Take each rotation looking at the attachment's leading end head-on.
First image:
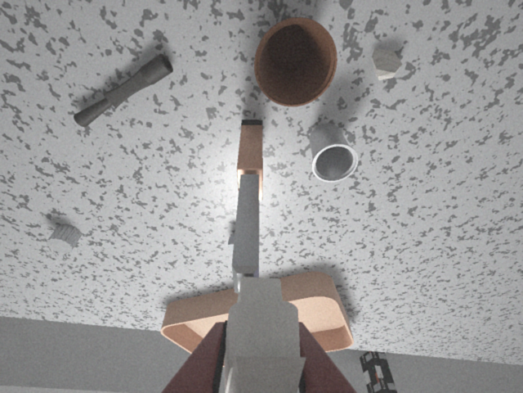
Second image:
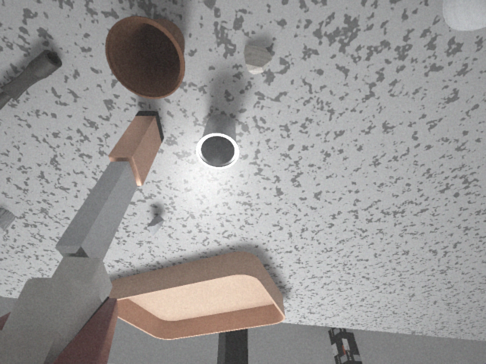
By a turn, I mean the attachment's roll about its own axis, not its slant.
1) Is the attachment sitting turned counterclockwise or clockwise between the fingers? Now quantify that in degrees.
Counterclockwise, 8 degrees
